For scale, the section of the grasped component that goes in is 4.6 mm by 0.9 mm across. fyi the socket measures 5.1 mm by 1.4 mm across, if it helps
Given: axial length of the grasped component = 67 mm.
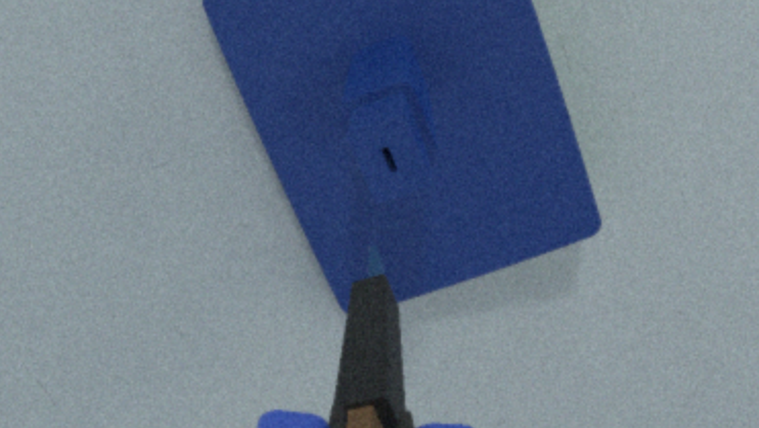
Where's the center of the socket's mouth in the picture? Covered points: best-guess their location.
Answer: [389, 159]
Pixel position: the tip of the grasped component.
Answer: [377, 256]
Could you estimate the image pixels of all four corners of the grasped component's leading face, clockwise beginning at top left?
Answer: [369, 245], [375, 244], [384, 267], [379, 269]
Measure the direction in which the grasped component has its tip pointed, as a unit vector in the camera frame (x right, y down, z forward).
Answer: [-0.01, -0.25, 0.97]
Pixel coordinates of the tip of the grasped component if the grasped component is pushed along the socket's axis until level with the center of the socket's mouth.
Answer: [379, 197]
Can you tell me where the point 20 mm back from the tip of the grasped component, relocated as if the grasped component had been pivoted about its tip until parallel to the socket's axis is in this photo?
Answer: [374, 329]
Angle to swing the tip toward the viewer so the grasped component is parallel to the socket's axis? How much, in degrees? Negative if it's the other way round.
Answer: 0.0
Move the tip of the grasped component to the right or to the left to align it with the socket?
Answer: Right
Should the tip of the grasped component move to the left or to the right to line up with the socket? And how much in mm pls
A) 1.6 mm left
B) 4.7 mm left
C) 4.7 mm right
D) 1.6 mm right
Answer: D
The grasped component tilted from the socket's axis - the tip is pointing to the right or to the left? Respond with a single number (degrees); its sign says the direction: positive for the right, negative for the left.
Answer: 0.0
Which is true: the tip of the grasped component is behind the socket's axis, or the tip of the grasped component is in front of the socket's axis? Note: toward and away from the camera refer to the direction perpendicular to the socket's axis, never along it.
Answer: Behind
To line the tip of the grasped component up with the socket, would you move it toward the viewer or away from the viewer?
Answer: Toward
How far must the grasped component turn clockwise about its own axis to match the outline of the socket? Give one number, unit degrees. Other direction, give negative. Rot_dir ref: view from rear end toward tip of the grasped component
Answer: -2.1
